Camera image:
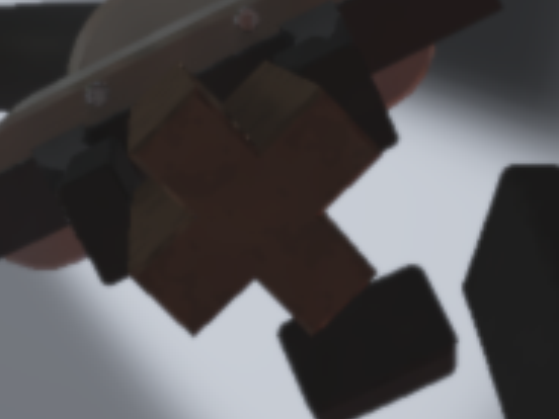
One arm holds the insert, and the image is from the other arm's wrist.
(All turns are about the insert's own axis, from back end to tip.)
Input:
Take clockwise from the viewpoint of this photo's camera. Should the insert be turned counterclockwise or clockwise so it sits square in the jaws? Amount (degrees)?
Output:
19° clockwise

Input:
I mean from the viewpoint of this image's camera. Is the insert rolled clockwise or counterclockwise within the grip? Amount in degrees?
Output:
19° counterclockwise

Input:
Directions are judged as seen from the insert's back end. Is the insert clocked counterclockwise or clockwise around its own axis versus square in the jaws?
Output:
clockwise
